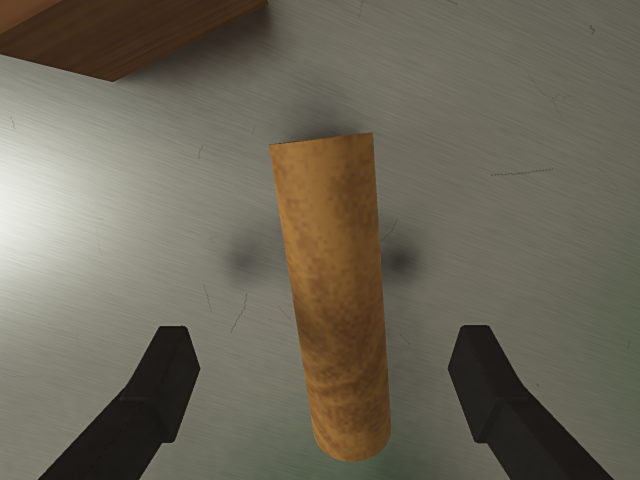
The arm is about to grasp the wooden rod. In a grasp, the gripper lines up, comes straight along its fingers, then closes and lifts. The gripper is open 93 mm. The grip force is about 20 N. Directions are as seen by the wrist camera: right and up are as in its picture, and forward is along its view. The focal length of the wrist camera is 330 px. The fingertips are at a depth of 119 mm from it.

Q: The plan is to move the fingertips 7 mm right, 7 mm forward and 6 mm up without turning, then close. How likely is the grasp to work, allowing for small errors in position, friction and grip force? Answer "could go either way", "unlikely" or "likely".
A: could go either way

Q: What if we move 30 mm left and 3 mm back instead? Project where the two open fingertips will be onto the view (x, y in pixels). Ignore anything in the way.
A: [108, 350] and [371, 350]
